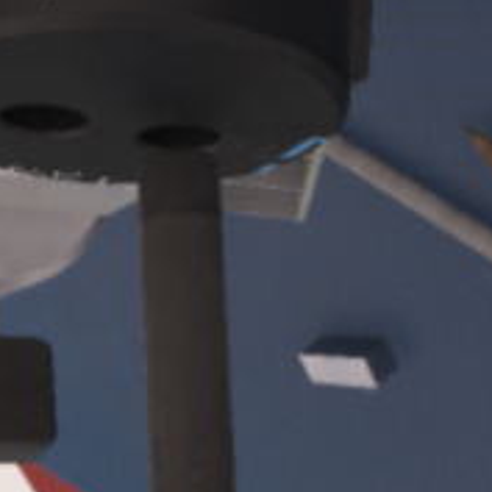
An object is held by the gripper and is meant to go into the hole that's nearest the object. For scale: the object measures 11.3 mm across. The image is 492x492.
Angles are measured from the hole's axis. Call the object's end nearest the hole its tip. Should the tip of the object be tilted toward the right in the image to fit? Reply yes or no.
yes
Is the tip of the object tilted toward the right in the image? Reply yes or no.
no
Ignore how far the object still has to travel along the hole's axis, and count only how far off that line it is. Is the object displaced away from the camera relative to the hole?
No
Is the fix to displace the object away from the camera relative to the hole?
Yes
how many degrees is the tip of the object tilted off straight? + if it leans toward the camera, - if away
-6°
